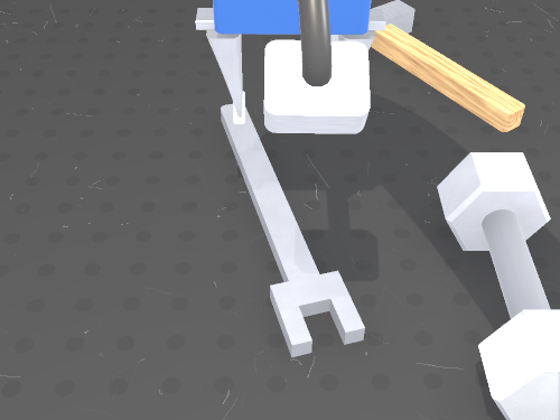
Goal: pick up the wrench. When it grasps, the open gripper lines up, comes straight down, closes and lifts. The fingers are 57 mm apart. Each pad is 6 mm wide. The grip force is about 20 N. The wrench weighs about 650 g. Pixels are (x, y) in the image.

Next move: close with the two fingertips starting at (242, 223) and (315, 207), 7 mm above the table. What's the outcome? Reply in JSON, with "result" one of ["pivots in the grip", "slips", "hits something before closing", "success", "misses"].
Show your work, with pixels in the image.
Way in: clear.
The fingers overlap it by 5 mm from their tips.
Width at the pads: 21 mm
Once gripped, the pads press on it head-on.
Weight: about 650 g
Center of mass: (276, 216), 1 mm horizontally from the middle of where it's gripped
The pads can hold that.
Answer: {"result": "success"}
